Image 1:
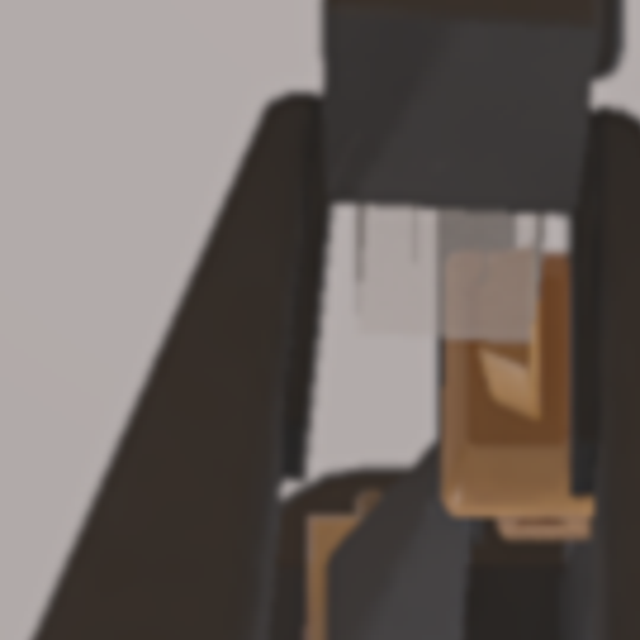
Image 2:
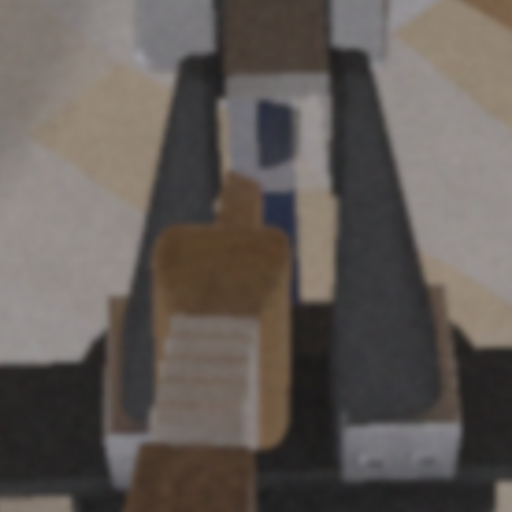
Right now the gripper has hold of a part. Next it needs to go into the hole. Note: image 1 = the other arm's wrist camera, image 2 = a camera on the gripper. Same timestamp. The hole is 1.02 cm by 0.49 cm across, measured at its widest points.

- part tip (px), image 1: (504, 306)
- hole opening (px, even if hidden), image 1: (450, 222)
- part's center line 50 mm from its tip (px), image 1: (533, 432)
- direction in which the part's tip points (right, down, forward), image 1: [-0.09, -0.42, -0.90]
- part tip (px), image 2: (243, 206)
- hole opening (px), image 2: (278, 134)
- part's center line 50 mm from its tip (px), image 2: (199, 478)
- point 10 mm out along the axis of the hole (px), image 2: (281, 191)
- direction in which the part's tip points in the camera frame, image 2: [0.09, -0.50, 0.86]
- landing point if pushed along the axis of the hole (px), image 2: (241, 134)
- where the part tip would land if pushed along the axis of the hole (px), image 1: (512, 223)

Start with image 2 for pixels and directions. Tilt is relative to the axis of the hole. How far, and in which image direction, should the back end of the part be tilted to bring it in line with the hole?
4.8° to the right

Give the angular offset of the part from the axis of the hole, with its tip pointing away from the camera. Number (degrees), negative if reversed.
13.2

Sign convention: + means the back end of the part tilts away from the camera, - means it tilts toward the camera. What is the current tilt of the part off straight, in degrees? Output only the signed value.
-13.2

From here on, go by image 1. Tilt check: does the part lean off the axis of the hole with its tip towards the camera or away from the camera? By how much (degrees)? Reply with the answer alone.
towards, 13.3 deg
